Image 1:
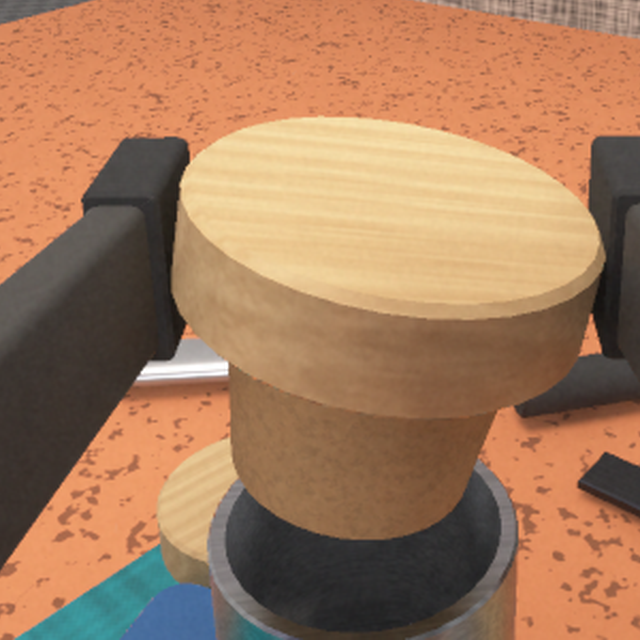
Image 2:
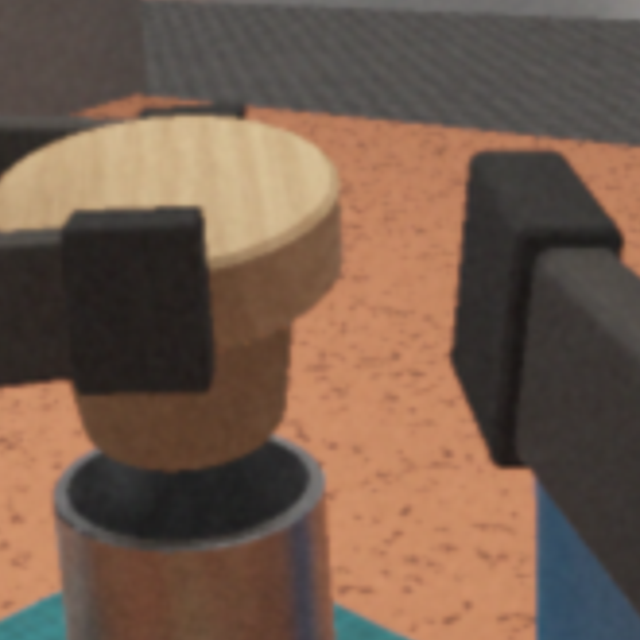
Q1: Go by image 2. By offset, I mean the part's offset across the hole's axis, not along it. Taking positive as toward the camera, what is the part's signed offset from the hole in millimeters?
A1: -1.2 mm
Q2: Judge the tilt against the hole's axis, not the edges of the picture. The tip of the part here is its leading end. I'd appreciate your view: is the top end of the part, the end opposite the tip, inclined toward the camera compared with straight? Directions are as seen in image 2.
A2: Yes
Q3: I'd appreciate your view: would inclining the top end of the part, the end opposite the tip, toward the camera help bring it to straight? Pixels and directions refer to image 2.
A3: No
